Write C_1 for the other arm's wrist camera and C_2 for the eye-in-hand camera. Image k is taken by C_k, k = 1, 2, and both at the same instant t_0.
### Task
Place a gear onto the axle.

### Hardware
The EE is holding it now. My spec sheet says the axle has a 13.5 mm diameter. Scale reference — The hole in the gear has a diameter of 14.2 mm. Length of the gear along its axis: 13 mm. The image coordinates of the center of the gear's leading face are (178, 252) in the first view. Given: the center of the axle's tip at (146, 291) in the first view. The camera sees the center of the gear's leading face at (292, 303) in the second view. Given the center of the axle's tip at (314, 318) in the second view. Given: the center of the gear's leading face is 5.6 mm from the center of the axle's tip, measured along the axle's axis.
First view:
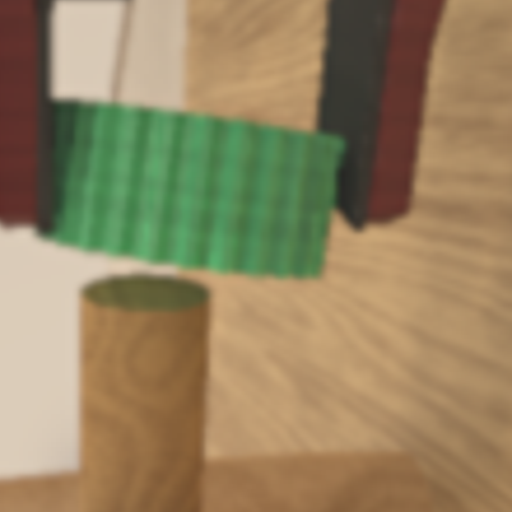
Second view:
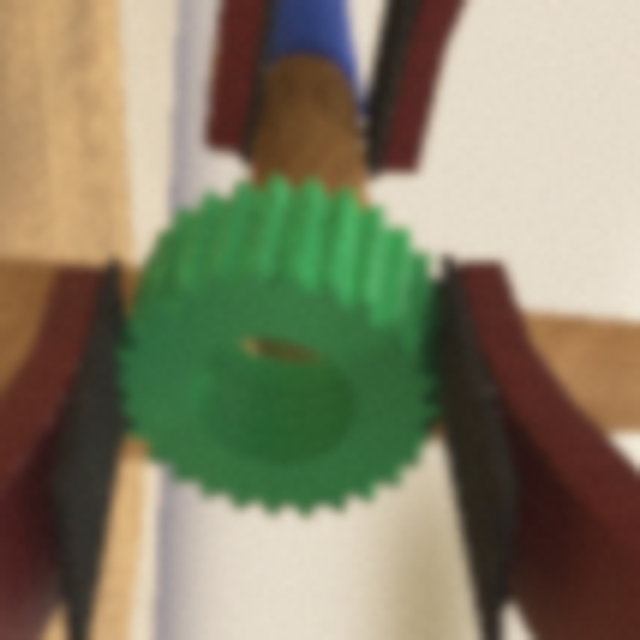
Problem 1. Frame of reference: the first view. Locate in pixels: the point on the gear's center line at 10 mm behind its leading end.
(192, 151)
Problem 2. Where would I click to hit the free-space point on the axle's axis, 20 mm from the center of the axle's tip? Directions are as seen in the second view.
(320, 440)
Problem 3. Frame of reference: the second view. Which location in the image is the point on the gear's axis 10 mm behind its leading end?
(278, 376)
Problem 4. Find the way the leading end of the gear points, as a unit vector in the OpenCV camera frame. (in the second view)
[0.15, -0.65, 0.75]
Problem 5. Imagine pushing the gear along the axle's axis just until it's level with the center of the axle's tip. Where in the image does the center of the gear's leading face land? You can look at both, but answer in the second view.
(291, 273)
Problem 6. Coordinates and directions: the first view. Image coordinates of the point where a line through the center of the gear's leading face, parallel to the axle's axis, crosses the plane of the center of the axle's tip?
(176, 306)
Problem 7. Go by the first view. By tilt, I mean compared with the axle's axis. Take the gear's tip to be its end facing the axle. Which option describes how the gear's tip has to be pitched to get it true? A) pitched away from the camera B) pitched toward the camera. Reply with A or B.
A
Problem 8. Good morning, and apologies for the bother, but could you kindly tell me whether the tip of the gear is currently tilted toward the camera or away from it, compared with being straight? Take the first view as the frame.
Toward
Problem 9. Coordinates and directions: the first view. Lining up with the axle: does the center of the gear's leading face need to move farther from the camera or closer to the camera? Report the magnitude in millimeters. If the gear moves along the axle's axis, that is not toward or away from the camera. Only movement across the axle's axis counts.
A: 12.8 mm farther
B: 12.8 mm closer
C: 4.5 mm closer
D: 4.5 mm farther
D
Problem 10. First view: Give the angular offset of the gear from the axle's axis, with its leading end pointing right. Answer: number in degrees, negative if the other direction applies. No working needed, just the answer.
-6
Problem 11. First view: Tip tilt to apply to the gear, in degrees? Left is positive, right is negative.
-6°
